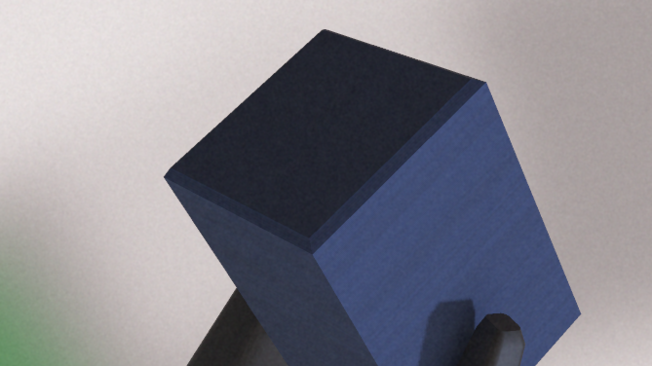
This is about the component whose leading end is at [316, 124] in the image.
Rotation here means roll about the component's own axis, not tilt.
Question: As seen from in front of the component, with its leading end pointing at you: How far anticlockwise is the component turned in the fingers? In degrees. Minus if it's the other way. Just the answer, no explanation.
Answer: 13
